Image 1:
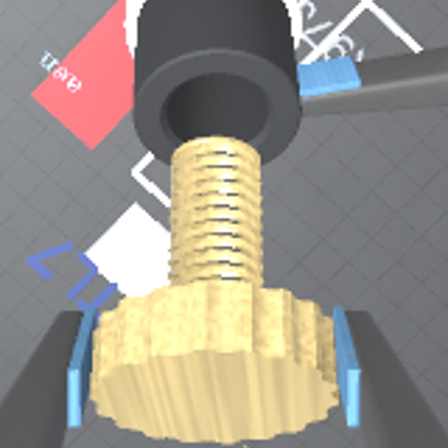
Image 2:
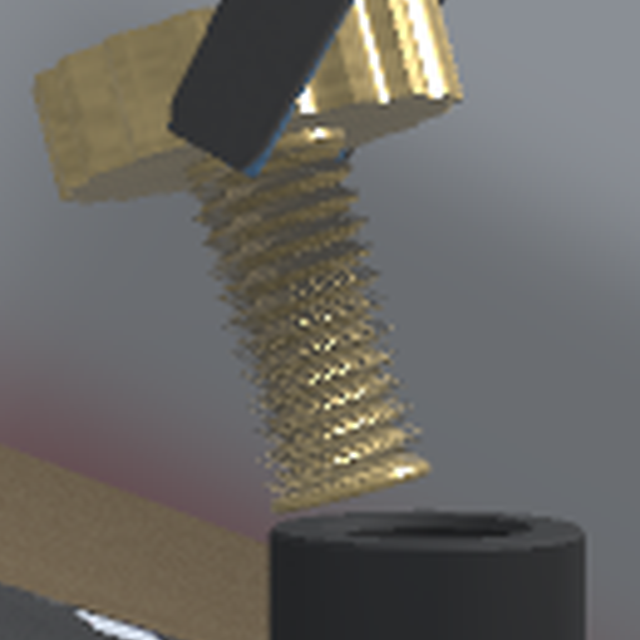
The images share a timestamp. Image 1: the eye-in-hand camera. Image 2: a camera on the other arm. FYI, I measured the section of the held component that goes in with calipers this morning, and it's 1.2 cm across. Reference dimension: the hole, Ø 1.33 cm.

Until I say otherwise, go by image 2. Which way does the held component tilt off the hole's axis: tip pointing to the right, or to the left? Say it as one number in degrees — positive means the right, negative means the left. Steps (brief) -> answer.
Tip at [351, 494]
20 mm back along its center line: [280, 216]
If it were straight, that would be at [352, 206]
The difference has a component of 73.1 px to the left
At about 14.42 px/mm, that's 73.1 / 14.42 = 5.1 mm
Its back end leans asin(5.1 / 20) = 15° that way, so its tip points to the right
Answer: 15
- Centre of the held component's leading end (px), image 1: [215, 158]
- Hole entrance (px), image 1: [217, 117]
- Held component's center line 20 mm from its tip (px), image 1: [215, 298]
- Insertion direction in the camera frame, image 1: [-0.04, -0.62, 0.78]
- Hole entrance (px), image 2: [427, 526]
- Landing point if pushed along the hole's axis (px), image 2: [351, 525]
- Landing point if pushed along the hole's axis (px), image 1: [215, 147]
